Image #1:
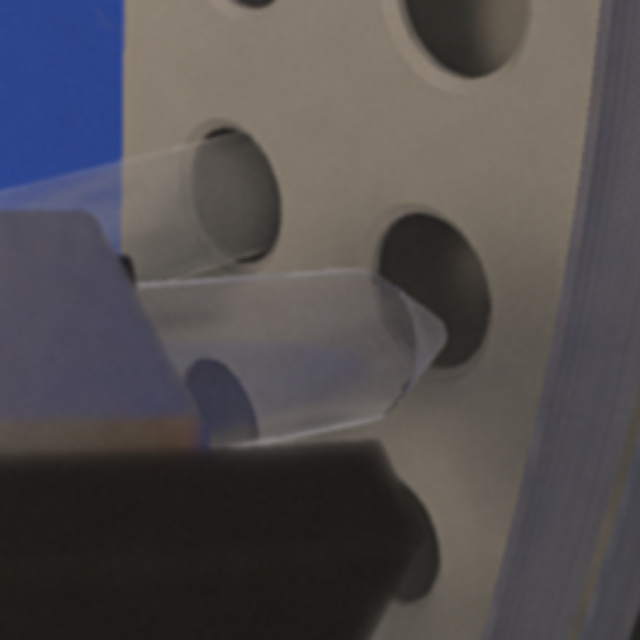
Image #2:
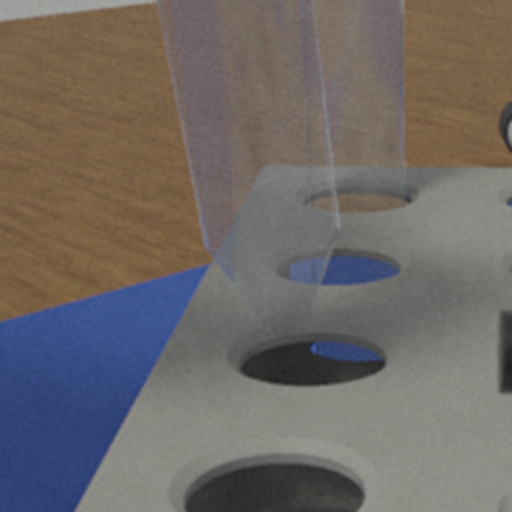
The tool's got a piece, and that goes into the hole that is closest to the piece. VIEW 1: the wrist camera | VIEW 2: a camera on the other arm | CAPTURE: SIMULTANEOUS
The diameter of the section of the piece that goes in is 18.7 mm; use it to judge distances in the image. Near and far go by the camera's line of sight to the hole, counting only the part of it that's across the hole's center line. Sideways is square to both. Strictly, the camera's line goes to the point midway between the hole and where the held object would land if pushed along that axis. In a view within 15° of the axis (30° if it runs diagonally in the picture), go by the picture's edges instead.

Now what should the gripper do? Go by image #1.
Swing the piece's back end 8.6° toward the bottom of the picture and 11.0° away from the viewer, pivoting on its tip. Shift the piece 5.3 mm toward the top of the picture. Then guide it straight in.
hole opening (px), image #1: (421, 294)
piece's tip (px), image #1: (431, 334)
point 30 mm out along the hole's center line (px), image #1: (254, 360)
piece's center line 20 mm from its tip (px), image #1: (338, 348)
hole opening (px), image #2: (312, 351)
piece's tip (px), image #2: (287, 331)
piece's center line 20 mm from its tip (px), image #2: (268, 210)
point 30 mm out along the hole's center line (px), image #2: (303, 143)
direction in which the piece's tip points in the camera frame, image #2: [0.05, 0.77, 0.64]
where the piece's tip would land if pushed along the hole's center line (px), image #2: (288, 341)
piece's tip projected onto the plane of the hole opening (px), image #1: (439, 331)
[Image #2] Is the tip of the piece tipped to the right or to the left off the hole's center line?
right
